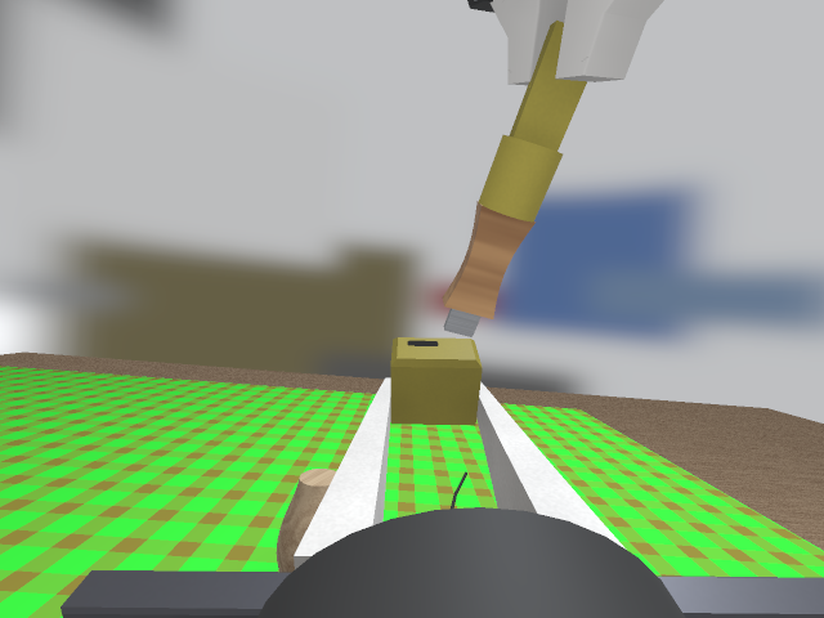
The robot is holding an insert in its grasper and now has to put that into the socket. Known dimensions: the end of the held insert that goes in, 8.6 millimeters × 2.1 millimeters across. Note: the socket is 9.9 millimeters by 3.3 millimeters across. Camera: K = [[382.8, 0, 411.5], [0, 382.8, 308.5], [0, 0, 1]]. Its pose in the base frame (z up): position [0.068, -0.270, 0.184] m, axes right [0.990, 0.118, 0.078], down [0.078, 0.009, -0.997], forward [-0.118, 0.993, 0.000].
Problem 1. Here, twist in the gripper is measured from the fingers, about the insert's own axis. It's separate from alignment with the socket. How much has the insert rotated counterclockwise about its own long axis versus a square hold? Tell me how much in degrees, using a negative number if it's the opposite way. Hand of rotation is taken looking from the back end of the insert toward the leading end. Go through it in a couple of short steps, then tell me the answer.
Across its leading end, its midline runs from (444, 328) to (471, 335)
Square in the fingers, that would run from (445, 332) to (469, 332)
So it's rolled about 24° clockwise
Answer: -24

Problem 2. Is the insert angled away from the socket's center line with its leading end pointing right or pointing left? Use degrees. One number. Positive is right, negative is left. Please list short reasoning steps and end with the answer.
Leading end at (457, 332)
50 mm back along its center line: (529, 151)
If it were straight, that would be at (473, 142)
The difference has a component of 58.3 px right
At about 4.39 px/mm, that's 58.3 / 4.39 = 13.3 mm
Its back end leans asin(13.3 / 50) = 15° that way, so its leading end points left
Answer: -15

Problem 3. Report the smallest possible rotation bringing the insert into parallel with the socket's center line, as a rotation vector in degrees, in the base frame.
[2, -14, -7]

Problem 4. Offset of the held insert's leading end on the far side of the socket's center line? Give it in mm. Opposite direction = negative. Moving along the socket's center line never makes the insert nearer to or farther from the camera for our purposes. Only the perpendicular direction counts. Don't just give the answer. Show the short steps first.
Leading end at (457, 332), socket at (422, 343)
Gap along the axis ≈ 10.1 mm
Pushed straight in, it lands at (455, 361)
Its miss has a component of 16.2 px towards the camera
Scale that way ≈ 1.73 px/mm
Offset = 16.2 / 1.73 = 9.4 mm
Answer: -9.4

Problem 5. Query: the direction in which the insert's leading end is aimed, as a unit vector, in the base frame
[-0.26, 0.39, -0.88]

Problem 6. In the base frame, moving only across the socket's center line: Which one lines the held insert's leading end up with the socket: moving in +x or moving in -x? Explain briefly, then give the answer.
Move right ≈ -10.4 mm, along [1.00, 0.04, 0.02]
Move away from the camera ≈ 9.4 mm, along [-0.05, 0.90, 0.44]
x: -10.4 × 1.0 + 9.4 × -0.05 = -10.9 mm
Answer: -x

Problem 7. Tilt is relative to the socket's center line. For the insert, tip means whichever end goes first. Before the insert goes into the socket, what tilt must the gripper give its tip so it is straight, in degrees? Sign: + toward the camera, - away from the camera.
-2°

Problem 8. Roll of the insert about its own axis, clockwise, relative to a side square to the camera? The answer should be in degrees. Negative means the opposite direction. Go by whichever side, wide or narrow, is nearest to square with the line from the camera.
-17

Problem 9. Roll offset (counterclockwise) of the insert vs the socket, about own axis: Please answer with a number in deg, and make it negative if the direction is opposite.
1
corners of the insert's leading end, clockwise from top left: (443, 327), (470, 334), (471, 337), (444, 330)
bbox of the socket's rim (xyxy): [407, 340, 438, 346]
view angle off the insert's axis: 64°
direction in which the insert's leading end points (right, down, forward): [-0.28, 0.86, 0.42]
